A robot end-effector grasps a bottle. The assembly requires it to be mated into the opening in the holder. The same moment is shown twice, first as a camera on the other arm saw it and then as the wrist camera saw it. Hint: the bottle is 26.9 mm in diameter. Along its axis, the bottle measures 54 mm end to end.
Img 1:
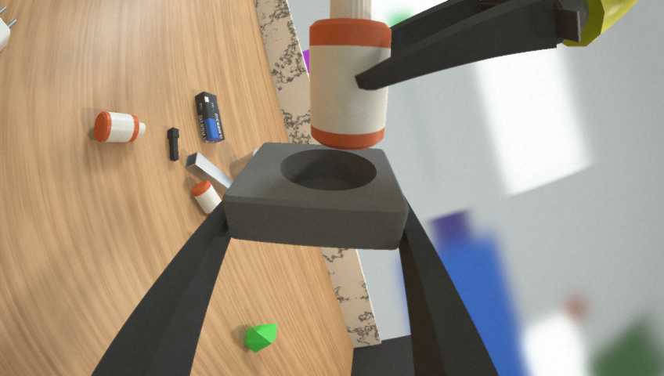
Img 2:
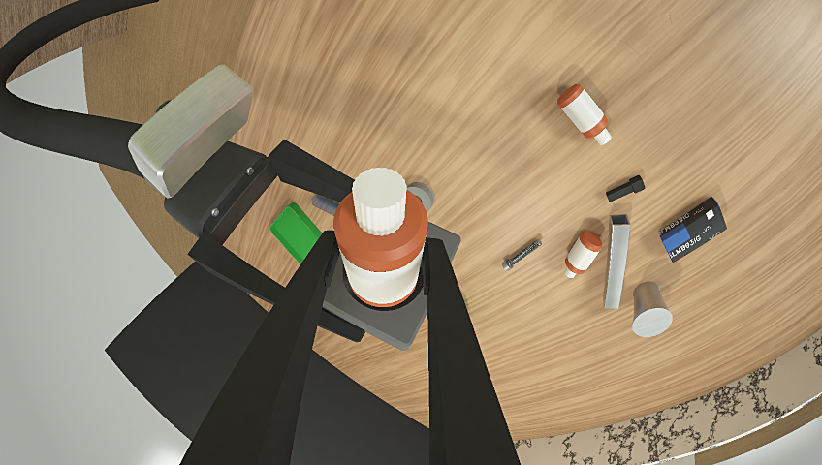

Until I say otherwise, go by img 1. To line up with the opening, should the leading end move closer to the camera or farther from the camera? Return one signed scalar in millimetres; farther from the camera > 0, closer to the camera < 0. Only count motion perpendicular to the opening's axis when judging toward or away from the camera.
-3.0

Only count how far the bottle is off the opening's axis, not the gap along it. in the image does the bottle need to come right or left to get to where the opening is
left

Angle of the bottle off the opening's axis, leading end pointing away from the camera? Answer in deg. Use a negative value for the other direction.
3

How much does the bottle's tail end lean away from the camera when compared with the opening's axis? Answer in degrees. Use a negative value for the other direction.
-3
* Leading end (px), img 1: (347, 137)
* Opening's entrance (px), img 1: (328, 166)
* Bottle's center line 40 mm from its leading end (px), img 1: (350, 27)
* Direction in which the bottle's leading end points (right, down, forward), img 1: [-0.01, 0.84, 0.54]
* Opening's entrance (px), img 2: (384, 270)
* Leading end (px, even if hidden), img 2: (383, 276)
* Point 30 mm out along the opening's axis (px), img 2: (384, 239)
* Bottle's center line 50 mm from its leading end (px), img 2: (379, 196)
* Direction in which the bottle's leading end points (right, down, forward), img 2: [-0.06, 0.53, 0.85]
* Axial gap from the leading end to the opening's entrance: 10.8 mm
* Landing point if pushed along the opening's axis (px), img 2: (383, 285)
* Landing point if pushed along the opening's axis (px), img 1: (344, 164)

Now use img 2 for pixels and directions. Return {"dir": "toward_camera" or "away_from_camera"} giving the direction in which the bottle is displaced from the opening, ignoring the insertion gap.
{"dir": "toward_camera"}

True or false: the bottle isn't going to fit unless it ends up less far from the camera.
False
